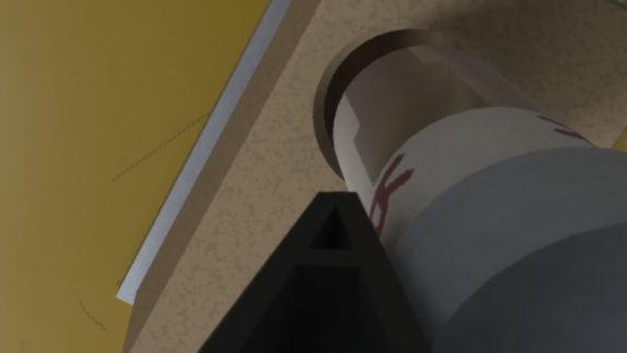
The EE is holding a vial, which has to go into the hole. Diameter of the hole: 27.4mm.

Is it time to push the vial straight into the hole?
Yes. It's lined up and straight, so slide it straight in.
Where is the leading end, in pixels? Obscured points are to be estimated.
[422, 130]
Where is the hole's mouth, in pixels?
[410, 113]
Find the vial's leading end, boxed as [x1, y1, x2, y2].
[342, 52, 504, 203]
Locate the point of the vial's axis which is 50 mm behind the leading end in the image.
[546, 300]
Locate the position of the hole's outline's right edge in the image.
[497, 116]
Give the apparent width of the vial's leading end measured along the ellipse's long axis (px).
164 px
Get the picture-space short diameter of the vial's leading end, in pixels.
150 px
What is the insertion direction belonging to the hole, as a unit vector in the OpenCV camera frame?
[0.10, -0.22, 0.97]
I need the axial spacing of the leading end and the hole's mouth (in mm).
8.6 mm
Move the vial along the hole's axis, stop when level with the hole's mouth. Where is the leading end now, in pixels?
[410, 113]
